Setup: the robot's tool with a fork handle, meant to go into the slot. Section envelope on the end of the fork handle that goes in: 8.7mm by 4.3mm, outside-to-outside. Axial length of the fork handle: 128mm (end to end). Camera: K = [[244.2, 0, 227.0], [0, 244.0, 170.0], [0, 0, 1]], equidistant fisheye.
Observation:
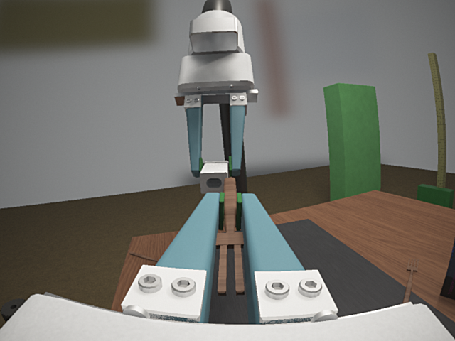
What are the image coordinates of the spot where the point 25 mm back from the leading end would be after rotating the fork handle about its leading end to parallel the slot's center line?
(229, 188)
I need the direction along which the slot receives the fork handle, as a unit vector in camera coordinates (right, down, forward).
[0.01, -0.23, 0.97]
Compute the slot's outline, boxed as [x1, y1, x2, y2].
[206, 178, 221, 187]
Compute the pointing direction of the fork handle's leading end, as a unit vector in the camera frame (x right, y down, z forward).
[0.01, -0.23, 0.97]
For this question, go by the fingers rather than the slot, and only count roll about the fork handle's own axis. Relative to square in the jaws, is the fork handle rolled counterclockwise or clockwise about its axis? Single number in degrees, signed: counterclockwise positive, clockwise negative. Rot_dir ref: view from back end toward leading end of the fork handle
4
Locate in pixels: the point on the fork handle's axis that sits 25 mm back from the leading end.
(229, 188)
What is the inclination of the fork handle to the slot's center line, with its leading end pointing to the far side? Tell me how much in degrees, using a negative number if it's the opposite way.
0
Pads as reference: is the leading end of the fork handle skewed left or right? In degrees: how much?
1° left
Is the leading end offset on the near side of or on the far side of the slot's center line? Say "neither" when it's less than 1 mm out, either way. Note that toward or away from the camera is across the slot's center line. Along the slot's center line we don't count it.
Near side
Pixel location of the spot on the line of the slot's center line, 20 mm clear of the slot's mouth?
(212, 190)
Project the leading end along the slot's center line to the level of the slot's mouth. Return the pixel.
(229, 178)
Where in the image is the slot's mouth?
(214, 183)
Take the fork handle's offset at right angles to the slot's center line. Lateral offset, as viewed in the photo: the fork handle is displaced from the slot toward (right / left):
Right
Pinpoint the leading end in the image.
(229, 179)
